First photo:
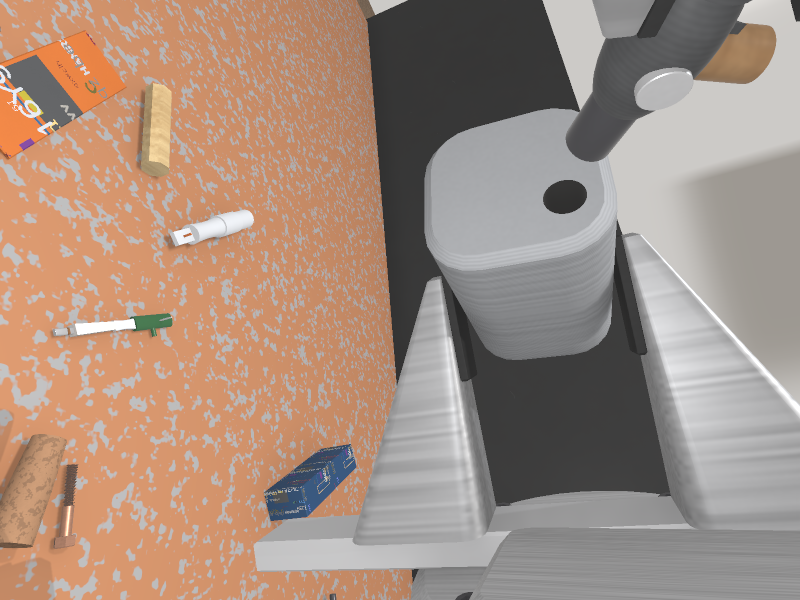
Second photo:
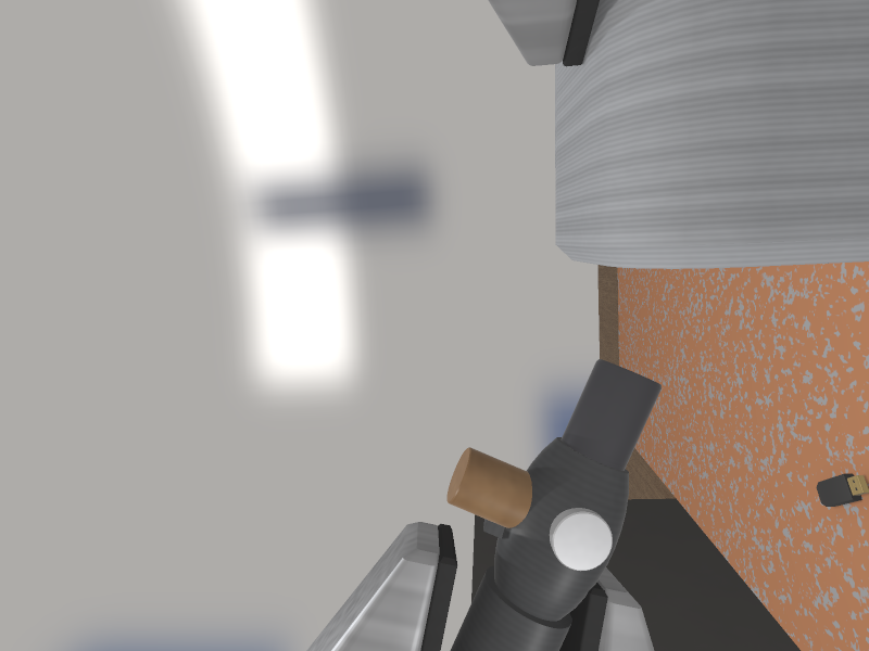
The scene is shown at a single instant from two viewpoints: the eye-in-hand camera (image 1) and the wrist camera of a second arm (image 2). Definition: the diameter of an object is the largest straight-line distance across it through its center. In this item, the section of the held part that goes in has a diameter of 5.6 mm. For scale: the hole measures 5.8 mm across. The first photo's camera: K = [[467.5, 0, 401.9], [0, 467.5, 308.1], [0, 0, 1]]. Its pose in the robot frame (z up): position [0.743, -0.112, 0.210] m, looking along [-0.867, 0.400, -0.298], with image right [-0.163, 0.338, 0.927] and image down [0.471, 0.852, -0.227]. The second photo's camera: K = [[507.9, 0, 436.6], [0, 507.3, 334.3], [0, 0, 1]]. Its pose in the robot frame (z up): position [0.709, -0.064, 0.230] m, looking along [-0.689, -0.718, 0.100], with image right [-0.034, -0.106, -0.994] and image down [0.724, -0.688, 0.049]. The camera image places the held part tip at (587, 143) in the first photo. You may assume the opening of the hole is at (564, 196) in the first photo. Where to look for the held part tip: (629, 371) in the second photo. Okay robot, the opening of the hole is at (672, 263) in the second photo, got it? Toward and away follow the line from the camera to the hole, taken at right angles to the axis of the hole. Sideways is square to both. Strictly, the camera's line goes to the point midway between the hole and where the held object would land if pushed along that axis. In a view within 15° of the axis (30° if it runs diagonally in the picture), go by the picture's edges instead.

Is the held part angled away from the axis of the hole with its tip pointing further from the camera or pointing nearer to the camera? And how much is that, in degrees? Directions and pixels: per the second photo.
18.2° further
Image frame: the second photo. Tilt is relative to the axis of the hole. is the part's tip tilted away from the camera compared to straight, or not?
yes
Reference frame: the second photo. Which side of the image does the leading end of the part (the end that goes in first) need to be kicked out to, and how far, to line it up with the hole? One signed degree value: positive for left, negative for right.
20.9°
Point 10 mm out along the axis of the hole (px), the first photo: (559, 144)
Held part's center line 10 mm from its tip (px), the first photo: (634, 77)
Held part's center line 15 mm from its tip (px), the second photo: (556, 532)
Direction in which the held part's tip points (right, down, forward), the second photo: [0.40, -0.92, -0.04]
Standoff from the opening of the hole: 9 mm
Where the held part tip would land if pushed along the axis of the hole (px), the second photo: (632, 265)
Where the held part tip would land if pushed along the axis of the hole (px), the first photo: (588, 190)
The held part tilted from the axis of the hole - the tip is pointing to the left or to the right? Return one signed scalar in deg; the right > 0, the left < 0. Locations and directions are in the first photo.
-26.8
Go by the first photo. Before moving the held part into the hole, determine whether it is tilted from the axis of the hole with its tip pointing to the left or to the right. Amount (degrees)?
26.8° left
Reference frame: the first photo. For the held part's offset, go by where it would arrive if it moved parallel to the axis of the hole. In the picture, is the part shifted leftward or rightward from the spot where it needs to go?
It's shifted rightward.
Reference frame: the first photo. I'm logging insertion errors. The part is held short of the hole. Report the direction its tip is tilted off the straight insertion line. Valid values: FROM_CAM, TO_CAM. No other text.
FROM_CAM
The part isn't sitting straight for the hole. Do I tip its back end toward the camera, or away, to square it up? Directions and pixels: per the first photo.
Away
